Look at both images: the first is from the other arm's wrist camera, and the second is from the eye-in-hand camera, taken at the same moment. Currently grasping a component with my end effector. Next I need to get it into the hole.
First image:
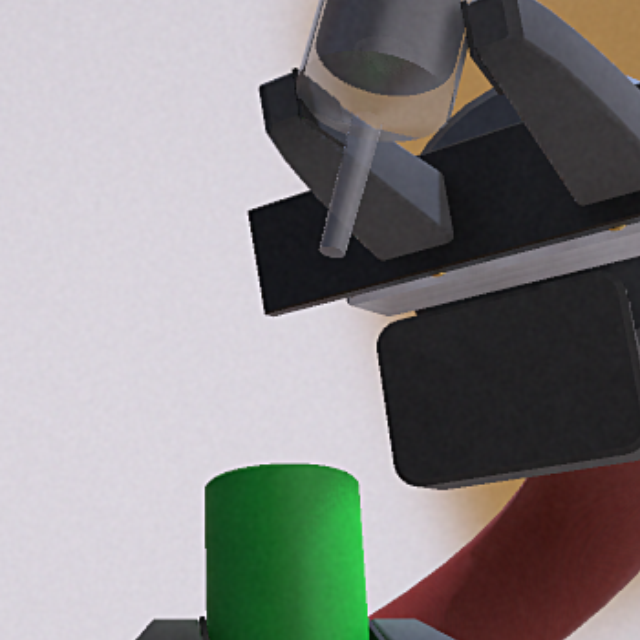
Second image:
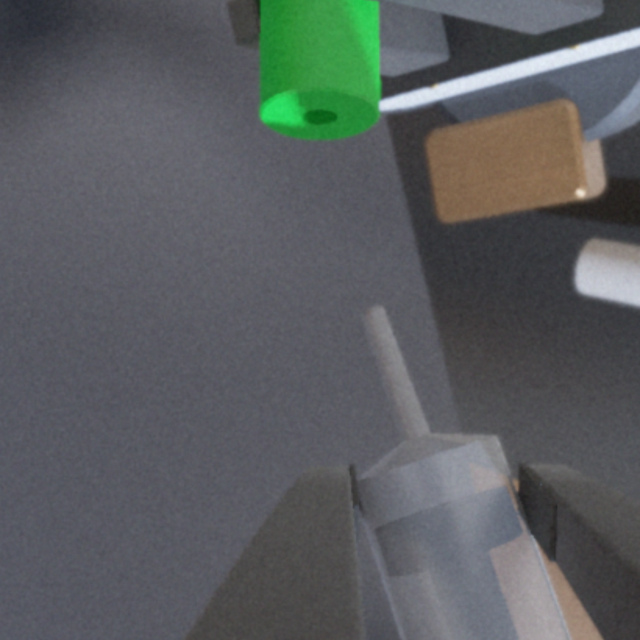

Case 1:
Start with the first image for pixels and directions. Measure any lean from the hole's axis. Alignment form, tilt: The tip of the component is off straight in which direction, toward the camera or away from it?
The tip is off straight by 6° away from the camera.
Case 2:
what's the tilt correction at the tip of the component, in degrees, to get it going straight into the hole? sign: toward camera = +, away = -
+6°
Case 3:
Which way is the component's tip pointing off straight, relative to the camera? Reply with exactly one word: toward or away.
away
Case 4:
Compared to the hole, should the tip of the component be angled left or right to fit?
Right.
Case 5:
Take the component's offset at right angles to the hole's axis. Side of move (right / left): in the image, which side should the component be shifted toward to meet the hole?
Left
